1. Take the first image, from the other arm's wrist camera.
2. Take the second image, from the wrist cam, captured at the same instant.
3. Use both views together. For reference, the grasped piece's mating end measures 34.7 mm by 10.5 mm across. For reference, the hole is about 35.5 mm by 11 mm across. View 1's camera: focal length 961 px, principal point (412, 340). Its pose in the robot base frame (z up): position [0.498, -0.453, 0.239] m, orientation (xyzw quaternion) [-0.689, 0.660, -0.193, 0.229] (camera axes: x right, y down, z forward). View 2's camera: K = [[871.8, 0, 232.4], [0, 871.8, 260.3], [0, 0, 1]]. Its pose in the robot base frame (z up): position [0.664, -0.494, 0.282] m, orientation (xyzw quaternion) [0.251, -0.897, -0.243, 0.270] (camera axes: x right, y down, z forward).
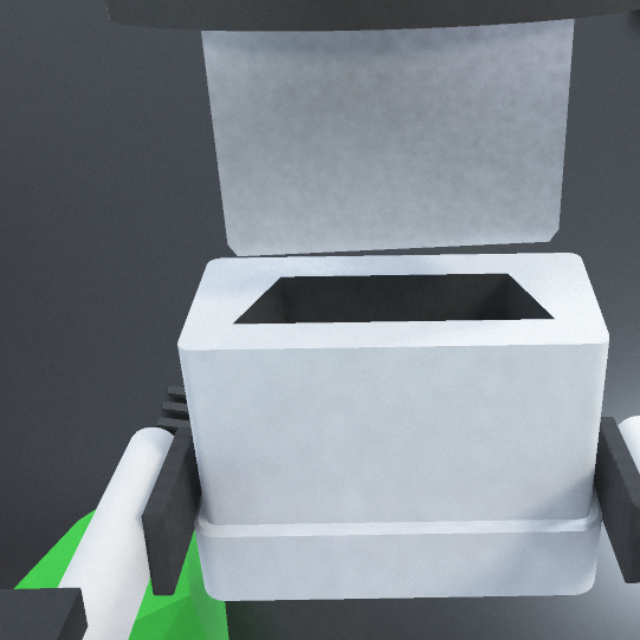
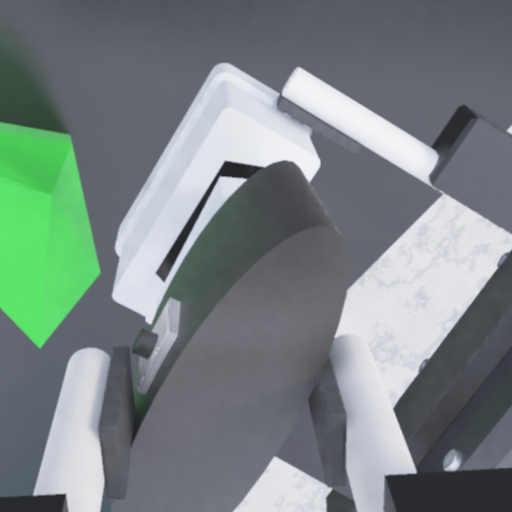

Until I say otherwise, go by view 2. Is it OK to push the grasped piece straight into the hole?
Not yet. Turn the grasped piece 4.1° clockwise, as seen from its tail end. Then slide it straight in.
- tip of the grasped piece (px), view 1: (392, 229)
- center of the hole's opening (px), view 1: (394, 297)
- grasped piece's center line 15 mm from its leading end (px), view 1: (388, 95)
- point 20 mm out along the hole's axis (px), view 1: (390, 128)
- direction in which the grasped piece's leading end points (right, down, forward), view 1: [0.01, 0.85, 0.52]
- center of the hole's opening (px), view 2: (213, 231)
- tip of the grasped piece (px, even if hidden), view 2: (213, 247)
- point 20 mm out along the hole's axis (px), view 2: (215, 272)
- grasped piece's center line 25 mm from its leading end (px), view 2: (215, 306)
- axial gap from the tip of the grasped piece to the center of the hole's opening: 8.5 mm
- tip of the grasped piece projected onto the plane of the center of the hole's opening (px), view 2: (212, 231)
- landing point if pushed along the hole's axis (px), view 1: (393, 296)
